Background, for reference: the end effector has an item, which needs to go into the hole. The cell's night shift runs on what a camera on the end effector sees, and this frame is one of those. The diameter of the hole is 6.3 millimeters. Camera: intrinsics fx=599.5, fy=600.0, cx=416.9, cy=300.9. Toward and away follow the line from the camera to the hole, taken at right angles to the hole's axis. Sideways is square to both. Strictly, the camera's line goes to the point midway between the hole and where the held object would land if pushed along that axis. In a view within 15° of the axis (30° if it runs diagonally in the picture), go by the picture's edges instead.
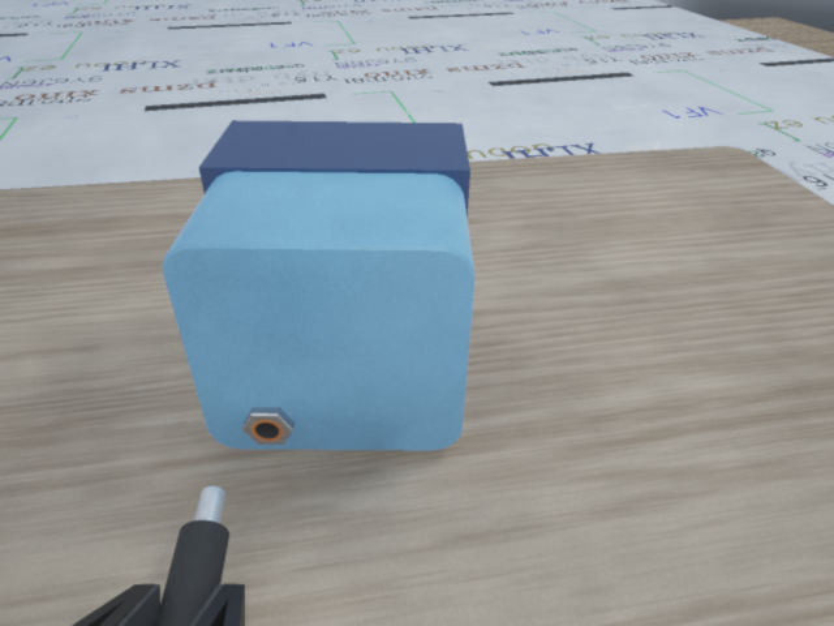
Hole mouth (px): [267, 430]
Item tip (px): [214, 490]
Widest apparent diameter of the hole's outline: 25 px
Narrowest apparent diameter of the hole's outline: 16 px
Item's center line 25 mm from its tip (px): [190, 598]
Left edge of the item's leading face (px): [205, 489]
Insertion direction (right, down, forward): [0.00, -0.59, 0.81]
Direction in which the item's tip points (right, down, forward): [-0.08, -0.59, 0.80]
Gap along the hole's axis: 0.019 m
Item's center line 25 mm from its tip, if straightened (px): [179, 598]
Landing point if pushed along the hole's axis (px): [234, 429]
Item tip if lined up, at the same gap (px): [251, 491]
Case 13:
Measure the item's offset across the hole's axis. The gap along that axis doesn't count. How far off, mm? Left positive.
8 mm
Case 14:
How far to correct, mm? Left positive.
-8 mm
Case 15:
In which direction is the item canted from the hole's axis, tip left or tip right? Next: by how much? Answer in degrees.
Left, 5°
